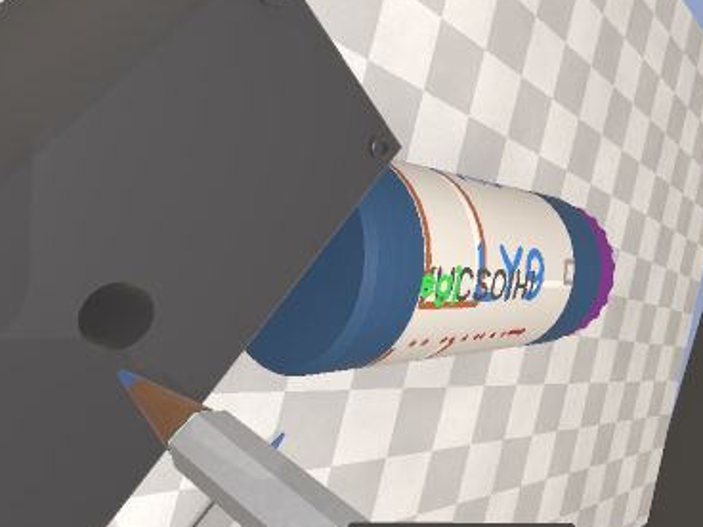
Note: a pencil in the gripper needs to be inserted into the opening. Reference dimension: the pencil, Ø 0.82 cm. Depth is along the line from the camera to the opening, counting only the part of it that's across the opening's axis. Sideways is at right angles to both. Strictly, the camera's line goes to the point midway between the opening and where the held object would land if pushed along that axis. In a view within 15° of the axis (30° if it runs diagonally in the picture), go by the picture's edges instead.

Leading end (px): (120, 372)
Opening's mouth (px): (117, 316)
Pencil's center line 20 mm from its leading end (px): (208, 444)
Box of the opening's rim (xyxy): [78, 281, 153, 350]
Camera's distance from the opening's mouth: 11.4 cm
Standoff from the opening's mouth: 5.4 mm
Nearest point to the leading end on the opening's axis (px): (138, 325)
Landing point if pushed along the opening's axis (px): (99, 362)
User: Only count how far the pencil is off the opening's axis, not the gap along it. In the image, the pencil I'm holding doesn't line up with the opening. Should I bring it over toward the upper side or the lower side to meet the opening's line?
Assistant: upper
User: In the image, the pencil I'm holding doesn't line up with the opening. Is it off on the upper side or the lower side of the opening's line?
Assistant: lower
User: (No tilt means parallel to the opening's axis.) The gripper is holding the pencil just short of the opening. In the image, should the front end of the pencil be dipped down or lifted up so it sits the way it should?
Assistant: down
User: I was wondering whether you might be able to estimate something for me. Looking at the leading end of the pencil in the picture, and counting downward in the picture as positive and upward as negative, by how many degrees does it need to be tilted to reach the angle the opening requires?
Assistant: +9°
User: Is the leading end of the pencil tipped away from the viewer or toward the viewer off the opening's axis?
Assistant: Toward
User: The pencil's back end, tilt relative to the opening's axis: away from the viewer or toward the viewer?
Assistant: Away
